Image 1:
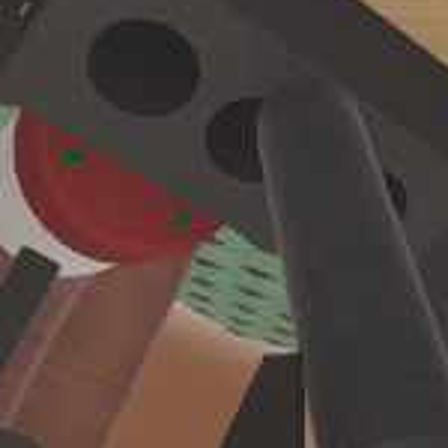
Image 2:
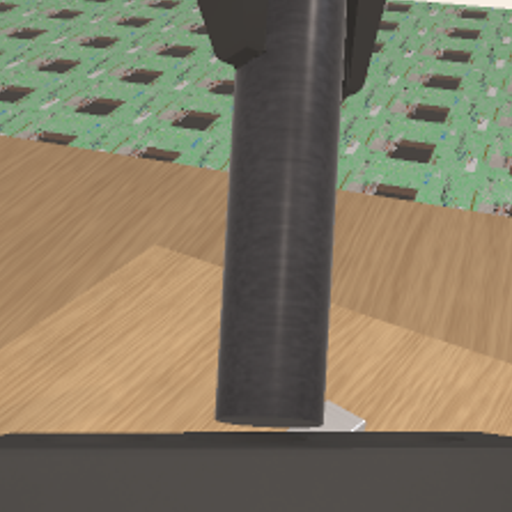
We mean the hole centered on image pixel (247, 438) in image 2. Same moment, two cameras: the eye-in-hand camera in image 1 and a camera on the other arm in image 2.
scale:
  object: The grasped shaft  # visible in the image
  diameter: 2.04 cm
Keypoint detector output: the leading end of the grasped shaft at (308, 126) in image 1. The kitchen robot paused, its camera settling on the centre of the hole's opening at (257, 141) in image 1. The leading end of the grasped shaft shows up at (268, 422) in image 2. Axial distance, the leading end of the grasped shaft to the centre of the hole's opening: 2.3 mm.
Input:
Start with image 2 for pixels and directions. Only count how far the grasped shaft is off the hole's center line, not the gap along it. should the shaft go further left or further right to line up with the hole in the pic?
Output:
further left
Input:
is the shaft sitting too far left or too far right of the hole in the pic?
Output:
too far right
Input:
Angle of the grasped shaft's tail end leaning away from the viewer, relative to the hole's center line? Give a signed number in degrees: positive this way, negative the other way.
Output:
+8
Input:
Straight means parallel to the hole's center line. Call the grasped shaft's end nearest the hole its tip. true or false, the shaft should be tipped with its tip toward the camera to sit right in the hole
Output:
false
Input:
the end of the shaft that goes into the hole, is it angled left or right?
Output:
left
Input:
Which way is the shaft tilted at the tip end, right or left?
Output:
Left
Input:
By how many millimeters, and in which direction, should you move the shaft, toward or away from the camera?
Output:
10.8 mm toward the camera
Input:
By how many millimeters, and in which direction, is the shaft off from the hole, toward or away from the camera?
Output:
10.8 mm away from the camera
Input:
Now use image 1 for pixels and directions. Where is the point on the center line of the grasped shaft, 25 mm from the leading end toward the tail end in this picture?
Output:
(328, 199)
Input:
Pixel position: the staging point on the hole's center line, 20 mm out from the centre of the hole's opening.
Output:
(254, 205)
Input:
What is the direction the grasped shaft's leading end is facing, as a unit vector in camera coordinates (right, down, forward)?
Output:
[-0.14, -0.63, 0.77]
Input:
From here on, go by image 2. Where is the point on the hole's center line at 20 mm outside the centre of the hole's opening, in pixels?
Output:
(247, 321)
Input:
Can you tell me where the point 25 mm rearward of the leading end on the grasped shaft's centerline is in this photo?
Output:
(276, 290)
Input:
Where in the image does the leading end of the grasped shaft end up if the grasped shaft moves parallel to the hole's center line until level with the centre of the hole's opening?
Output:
(268, 434)
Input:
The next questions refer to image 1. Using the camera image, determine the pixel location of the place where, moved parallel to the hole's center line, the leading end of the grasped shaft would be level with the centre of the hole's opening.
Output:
(308, 119)
